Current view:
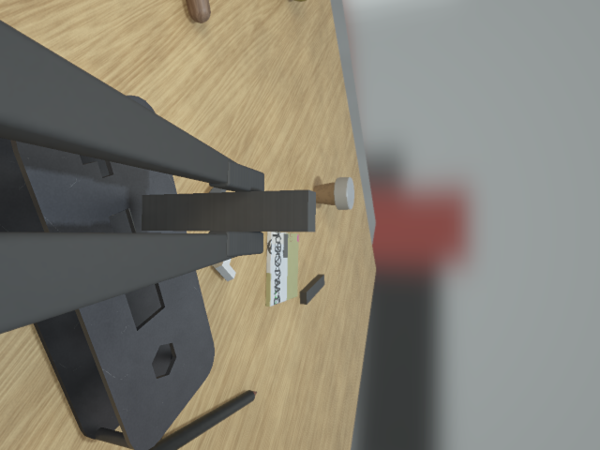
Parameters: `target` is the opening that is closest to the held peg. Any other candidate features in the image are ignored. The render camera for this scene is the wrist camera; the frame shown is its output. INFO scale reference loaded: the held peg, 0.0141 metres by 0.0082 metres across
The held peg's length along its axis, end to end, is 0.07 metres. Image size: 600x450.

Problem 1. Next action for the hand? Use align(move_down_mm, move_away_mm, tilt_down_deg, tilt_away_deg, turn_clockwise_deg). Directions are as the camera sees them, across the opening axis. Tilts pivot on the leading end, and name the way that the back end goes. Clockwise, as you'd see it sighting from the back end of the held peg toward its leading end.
align(7.5, -7.7, 0, 0, -22)

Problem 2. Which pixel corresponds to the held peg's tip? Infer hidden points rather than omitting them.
(149, 213)

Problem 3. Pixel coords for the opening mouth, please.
(125, 232)

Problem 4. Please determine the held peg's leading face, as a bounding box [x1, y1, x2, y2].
[141, 195, 156, 230]

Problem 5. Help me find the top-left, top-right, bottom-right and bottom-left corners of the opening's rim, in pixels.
(109, 217), (129, 208), (140, 245), (121, 256)

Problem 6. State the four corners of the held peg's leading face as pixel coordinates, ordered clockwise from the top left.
(142, 195), (156, 197), (156, 230), (141, 230)

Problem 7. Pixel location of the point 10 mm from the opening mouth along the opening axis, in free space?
(145, 232)

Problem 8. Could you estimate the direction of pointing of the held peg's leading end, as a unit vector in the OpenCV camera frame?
[-0.94, -0.01, 0.34]

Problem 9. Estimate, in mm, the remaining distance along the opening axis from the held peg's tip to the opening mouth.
4.9 mm

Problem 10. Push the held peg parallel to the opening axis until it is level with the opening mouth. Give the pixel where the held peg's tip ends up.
(140, 213)
